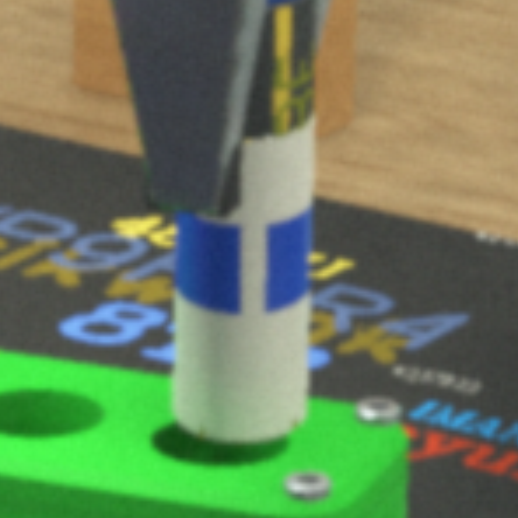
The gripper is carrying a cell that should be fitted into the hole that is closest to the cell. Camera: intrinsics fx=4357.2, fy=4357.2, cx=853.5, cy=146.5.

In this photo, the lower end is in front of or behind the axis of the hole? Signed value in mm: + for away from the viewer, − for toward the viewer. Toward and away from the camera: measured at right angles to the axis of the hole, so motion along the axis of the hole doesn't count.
3.2
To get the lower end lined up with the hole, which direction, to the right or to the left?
Left
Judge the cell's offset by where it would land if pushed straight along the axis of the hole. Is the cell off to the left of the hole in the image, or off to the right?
It's off to the right.
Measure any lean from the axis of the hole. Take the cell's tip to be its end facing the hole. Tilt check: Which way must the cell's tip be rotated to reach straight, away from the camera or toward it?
The tip must be rotated 7.0° toward the camera.
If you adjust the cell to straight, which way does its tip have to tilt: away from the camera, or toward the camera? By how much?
Toward the camera, 7.0 degrees
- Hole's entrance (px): (219, 441)
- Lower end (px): (240, 412)
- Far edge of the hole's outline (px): (220, 415)
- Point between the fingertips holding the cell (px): (225, 179)
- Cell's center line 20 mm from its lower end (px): (242, 283)
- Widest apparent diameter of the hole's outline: 140 px
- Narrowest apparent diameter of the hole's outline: 51 px
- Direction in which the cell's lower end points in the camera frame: [-0.08, 0.91, 0.41]
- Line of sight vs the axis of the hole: 68.3°
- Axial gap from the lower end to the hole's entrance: 3.1 mm
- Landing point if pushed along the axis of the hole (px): (239, 432)
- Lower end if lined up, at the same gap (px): (220, 420)
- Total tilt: 7.0°
